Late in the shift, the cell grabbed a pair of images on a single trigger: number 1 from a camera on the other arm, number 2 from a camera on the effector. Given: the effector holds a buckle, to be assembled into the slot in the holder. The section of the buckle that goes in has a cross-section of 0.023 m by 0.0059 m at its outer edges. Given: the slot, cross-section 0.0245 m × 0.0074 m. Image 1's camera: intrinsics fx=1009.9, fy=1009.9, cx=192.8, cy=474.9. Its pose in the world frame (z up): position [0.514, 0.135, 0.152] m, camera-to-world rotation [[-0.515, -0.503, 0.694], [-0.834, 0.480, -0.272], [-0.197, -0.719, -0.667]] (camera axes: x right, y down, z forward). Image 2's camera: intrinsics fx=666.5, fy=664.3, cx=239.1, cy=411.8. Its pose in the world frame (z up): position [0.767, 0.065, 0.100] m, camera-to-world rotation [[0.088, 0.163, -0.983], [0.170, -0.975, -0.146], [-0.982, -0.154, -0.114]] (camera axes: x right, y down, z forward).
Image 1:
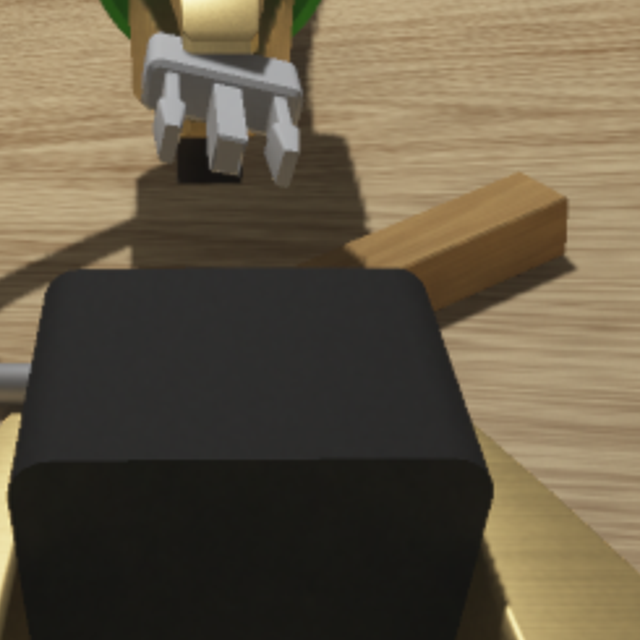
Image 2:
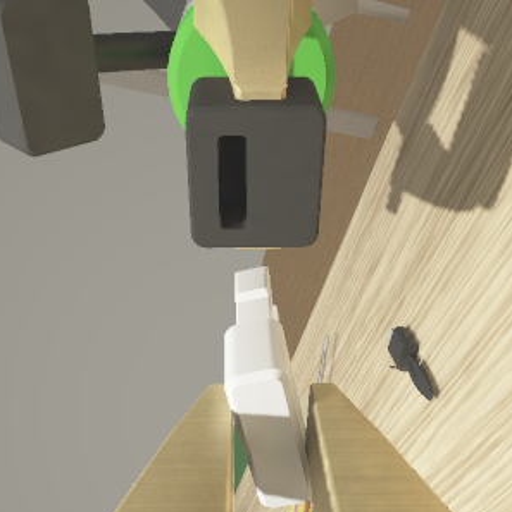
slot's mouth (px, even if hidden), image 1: (236, 363)
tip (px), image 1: (228, 156)
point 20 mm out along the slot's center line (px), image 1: (229, 264)
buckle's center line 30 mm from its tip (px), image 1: (221, 84)
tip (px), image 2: (263, 317)
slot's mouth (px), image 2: (232, 184)
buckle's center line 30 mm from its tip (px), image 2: (271, 420)
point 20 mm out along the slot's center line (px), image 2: (233, 216)
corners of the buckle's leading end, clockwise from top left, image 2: (234, 272), (267, 265), (288, 358), (259, 363)
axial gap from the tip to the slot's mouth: 62.1 mm
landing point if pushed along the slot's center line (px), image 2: (254, 189)
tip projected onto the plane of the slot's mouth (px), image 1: (249, 406)
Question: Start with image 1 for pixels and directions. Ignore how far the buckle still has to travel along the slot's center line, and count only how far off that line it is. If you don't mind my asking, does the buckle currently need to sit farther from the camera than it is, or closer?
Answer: closer
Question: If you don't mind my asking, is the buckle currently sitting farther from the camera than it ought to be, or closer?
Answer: farther
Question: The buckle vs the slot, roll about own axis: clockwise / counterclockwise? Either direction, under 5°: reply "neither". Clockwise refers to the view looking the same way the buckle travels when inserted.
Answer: counterclockwise
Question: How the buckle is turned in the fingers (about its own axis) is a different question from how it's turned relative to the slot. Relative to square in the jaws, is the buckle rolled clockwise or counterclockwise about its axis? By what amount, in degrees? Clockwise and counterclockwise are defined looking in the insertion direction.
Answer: counterclockwise, 13°
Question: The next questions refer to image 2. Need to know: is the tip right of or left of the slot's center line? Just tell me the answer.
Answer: right
